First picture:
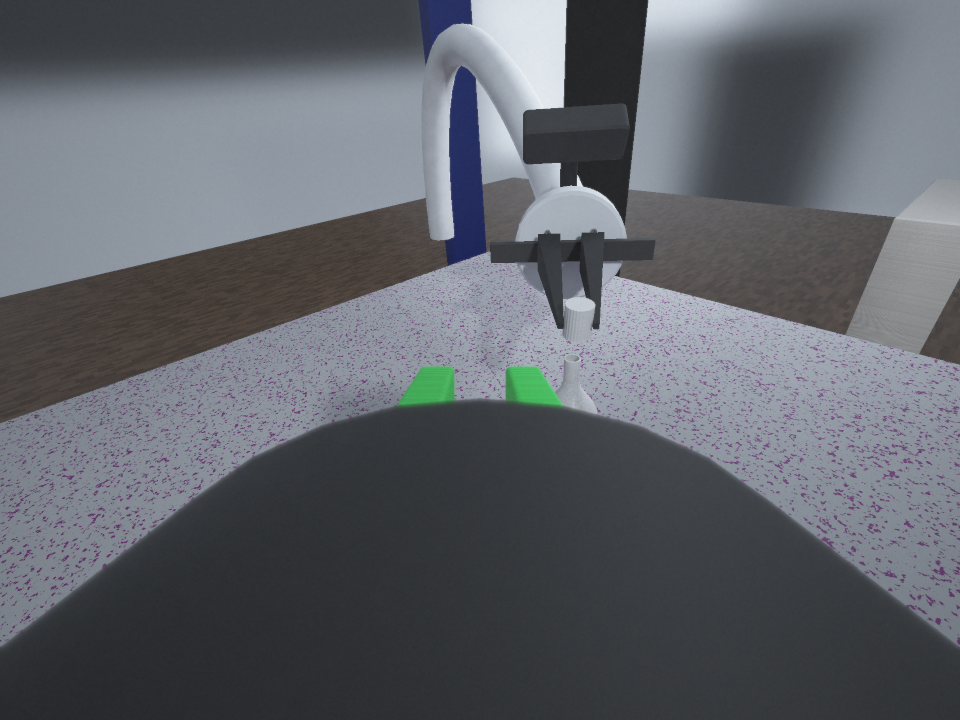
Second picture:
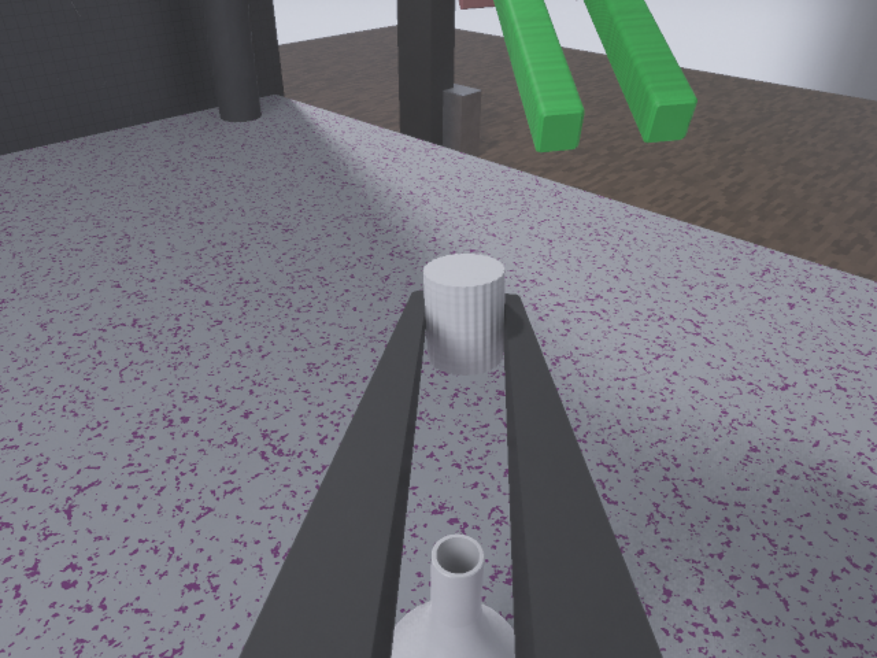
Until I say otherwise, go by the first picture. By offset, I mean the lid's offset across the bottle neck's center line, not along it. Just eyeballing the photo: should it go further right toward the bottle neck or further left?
It should go further left.
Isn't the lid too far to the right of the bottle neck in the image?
Yes
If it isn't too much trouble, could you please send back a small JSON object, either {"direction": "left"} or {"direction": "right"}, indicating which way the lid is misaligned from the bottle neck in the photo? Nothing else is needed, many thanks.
{"direction": "right"}
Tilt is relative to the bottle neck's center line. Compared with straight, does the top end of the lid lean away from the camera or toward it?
toward
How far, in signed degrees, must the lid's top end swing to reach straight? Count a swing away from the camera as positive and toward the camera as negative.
+4°
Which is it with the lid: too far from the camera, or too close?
Too close to the camera, 25 mm.
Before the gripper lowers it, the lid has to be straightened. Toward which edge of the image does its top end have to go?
Left
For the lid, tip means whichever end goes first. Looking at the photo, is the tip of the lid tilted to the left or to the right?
To the left.
